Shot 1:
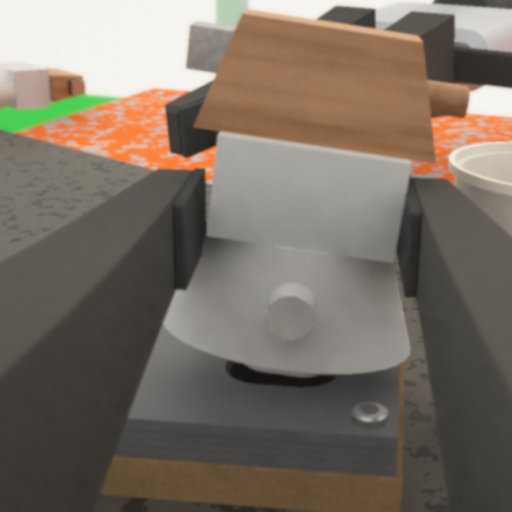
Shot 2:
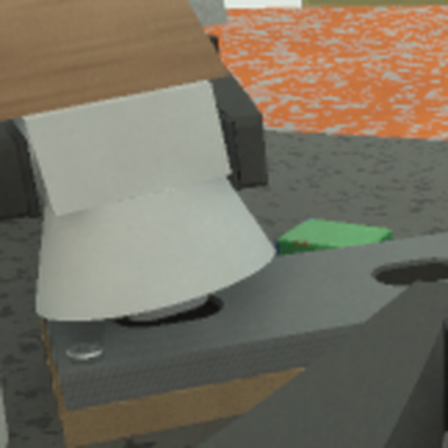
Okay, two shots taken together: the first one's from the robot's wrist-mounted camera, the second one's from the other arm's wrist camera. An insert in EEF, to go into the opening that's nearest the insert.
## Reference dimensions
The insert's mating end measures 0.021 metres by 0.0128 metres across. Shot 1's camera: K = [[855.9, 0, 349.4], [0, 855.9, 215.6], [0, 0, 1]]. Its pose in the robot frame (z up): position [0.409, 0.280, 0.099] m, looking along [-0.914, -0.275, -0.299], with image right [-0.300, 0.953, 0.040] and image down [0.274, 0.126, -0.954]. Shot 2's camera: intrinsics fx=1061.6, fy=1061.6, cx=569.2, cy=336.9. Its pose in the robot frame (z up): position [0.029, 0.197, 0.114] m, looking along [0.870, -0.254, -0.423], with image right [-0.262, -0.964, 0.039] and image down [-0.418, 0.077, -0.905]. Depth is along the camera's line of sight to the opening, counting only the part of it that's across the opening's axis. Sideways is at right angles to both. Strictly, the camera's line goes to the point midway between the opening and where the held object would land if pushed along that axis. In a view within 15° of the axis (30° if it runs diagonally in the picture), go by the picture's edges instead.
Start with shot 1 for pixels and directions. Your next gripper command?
Tilt the insert's rear end 7 deg left, pivoting on its lower end. Roll it 5 deg clockwise, as seen from its rear end. Then push it straight in.

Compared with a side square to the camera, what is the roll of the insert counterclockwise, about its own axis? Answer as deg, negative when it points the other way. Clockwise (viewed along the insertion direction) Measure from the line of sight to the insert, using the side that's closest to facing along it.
0

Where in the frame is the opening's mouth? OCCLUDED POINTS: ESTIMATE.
(283, 367)

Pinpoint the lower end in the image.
(283, 361)

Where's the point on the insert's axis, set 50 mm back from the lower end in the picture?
(318, 127)

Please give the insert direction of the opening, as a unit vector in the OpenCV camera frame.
[-0.04, 0.95, 0.30]

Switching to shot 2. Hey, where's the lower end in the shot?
(167, 305)

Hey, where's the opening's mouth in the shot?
(168, 310)

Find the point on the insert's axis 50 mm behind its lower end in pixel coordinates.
(106, 81)

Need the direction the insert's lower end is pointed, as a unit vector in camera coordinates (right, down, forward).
[0.06, 0.88, 0.47]

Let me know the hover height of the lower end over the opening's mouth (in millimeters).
1.2 mm

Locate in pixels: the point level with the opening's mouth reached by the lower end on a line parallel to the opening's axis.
(168, 310)

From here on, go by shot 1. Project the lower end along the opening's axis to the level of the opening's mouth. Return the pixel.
(283, 366)
